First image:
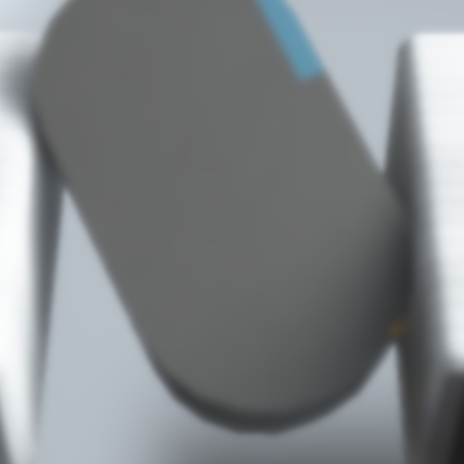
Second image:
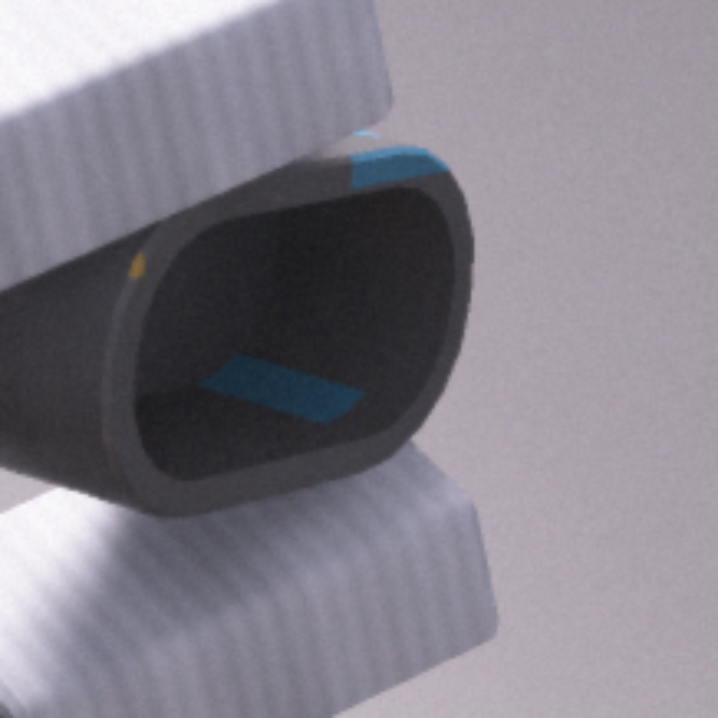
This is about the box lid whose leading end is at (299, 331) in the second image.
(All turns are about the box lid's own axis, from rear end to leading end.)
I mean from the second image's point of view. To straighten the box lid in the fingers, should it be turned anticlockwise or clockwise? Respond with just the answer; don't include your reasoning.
Anticlockwise

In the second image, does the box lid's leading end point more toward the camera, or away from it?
Toward

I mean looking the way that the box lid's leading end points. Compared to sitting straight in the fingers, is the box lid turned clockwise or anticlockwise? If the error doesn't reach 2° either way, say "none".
Anticlockwise

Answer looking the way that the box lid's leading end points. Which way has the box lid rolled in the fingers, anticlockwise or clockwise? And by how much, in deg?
Anticlockwise, 26°

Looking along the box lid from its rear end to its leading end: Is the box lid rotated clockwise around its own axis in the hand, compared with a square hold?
No
